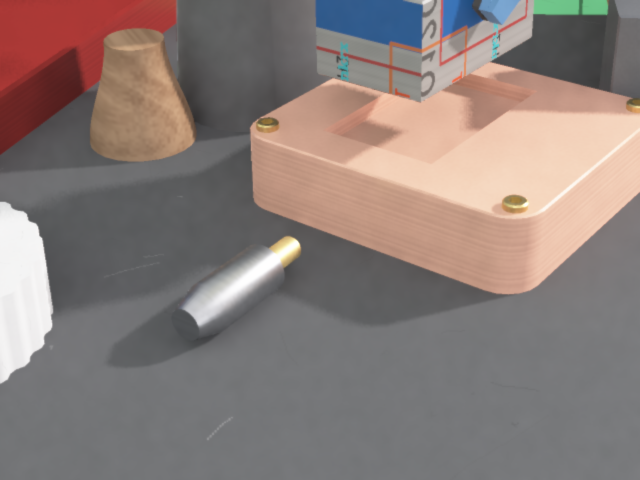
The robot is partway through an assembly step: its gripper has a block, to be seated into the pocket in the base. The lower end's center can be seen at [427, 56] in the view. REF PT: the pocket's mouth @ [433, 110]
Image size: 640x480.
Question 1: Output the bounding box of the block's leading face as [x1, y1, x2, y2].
[319, 16, 529, 102]
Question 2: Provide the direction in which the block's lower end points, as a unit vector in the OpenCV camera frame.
[0.03, 0.86, 0.50]
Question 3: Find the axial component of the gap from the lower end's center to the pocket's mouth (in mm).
15.3 mm
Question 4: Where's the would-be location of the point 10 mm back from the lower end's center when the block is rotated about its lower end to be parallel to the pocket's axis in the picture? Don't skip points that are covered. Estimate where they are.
[428, 16]
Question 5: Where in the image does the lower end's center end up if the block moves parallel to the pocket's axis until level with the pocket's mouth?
[425, 114]
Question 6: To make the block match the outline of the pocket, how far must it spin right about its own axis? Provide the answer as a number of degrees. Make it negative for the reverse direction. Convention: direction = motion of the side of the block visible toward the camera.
1
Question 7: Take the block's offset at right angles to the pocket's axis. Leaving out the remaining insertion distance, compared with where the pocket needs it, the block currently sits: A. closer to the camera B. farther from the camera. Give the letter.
A
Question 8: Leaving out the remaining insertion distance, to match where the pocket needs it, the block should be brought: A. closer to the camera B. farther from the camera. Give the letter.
B
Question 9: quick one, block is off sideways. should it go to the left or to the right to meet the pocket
to the right
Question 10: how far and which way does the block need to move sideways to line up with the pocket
1.9 mm right
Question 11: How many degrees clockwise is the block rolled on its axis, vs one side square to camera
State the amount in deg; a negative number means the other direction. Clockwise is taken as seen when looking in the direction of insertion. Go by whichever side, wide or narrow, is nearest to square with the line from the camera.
33
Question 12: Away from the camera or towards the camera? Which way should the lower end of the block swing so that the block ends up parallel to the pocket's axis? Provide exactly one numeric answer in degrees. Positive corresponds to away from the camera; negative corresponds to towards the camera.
0
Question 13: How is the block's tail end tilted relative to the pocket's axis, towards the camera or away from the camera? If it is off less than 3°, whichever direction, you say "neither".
neither
